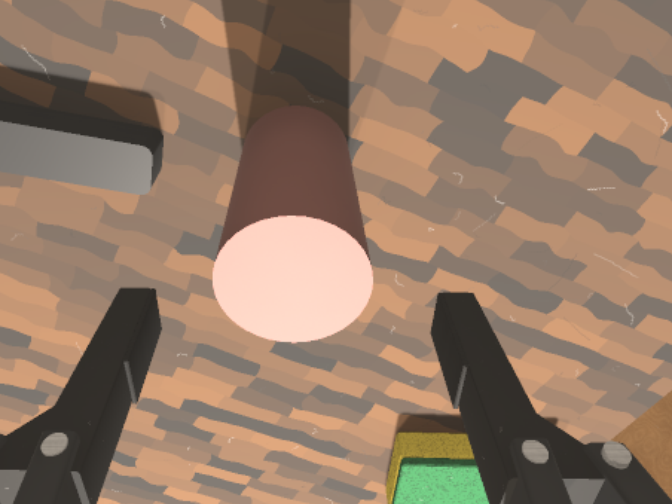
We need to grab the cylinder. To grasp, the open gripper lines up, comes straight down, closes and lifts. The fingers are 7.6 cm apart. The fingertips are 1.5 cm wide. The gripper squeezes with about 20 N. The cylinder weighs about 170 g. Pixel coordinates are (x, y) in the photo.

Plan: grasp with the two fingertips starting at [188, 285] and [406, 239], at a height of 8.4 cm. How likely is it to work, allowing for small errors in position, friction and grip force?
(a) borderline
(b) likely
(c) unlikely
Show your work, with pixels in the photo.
Way in: clear.
The fingers overlap it by 1.1 cm from their tips.
Width at the pads: 5.0 cm
Once gripped, the pads press on it head-on.
Weight: about 170 g
Center of mass: [294, 207], 0.1 cm horizontally from the middle of where it's gripped
The pads can hold that.
Answer: b
